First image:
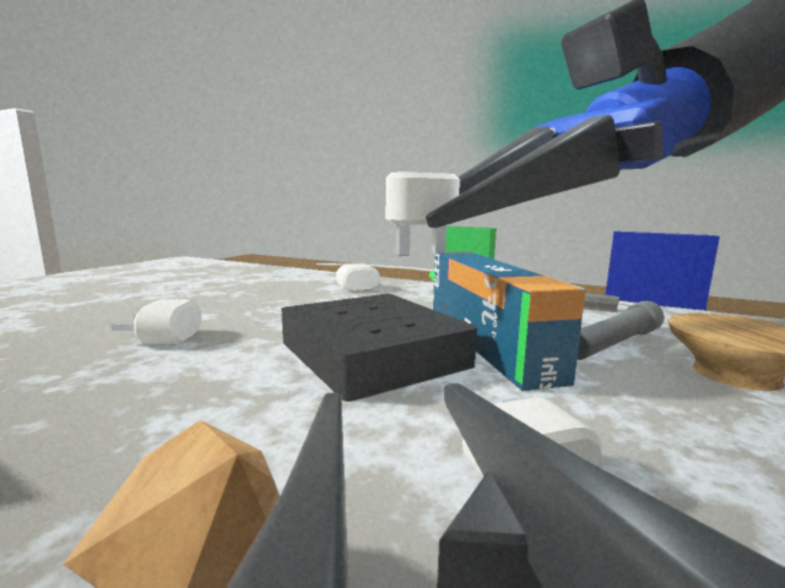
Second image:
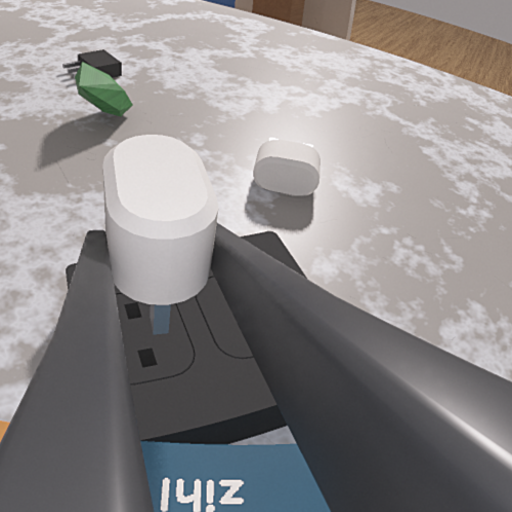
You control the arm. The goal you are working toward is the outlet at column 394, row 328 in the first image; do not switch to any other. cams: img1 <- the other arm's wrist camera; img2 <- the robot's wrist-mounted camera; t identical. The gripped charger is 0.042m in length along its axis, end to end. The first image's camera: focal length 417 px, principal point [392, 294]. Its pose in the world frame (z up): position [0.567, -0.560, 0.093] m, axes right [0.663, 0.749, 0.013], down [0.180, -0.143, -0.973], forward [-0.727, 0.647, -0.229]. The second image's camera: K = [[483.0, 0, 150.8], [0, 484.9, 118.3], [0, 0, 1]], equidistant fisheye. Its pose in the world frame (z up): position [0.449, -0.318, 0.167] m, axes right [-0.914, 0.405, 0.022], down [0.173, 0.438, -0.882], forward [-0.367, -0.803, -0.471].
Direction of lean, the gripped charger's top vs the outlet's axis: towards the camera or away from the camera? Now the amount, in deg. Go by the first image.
0 deg
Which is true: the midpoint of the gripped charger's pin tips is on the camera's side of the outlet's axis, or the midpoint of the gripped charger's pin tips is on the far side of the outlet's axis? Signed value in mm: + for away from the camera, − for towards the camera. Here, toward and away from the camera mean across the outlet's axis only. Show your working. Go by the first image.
The first image: leading end at [421, 254], outlet at [394, 328]
The second image: leading end at [153, 295], outlet at [139, 333]
Let g be the gap along the axis, d the offset away from the first image's camera, and s the offset to the right in the first image
s ≈ 13.2 mm
In the first image it looks 39.7 mm out along the axis: 0.95 g + 0.31 d - 0.01 s = 39.7
In the second image it looks 3.6 mm across the axis (right is positive): 0.94 d - 0.35 s = 3.6
Solving: g = 39.1 mm, d = 8.7 mm
Answer: 8.7
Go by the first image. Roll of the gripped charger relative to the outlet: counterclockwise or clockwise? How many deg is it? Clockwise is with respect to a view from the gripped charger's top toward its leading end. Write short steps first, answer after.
Across its leading end, its midline runs from [397, 256] to [443, 253]
Matched to the outlet, that would run from [398, 256] to [441, 253]
So it's rolled about 7° clockwise
Answer: 7 deg clockwise
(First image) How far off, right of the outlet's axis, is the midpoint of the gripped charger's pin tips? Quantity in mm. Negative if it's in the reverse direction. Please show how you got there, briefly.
Leading end at [421, 254], outlet at [394, 328]
Gap along the axis ≈ 39.0 mm
Pushed straight in, it lands at [419, 324]
Its miss has a component of 24.0 px right
Scale that way ≈ 1.82 px/mm
Offset = 24.0 / 1.82 = 13.2 mm
Answer: 13.2
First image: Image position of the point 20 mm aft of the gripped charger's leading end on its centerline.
[422, 217]
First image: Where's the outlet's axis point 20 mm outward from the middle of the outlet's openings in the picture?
[395, 292]
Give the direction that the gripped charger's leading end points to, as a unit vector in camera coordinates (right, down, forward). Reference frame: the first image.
[-0.01, 0.97, 0.23]
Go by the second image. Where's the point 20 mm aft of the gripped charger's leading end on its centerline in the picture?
[155, 243]
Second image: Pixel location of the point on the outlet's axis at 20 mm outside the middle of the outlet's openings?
[140, 297]
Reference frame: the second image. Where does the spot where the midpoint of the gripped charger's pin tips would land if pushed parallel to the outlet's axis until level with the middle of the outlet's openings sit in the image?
[150, 368]
